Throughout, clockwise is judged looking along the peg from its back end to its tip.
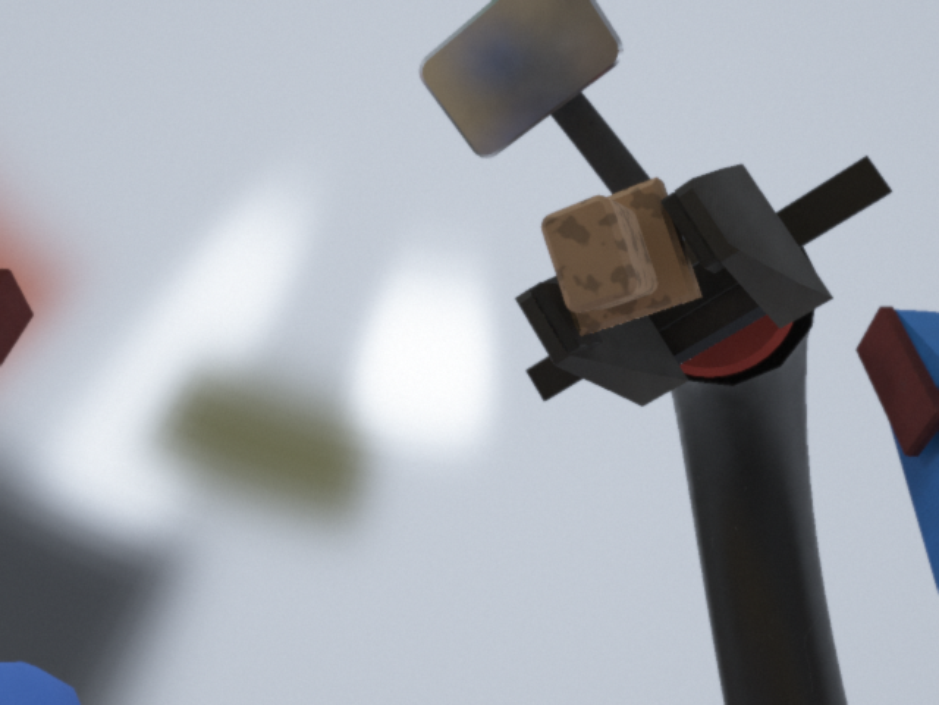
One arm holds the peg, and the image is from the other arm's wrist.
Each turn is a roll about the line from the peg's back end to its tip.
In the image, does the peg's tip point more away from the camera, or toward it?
Toward
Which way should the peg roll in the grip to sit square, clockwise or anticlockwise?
Clockwise
